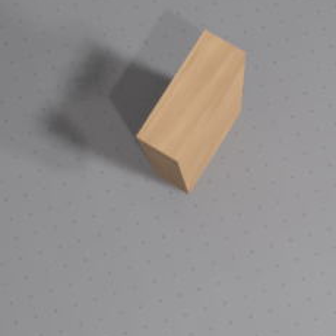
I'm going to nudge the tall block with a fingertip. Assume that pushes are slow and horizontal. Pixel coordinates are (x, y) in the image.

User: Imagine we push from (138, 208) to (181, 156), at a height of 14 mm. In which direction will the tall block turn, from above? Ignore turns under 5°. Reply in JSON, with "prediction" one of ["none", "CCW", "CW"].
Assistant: {"prediction": "none"}
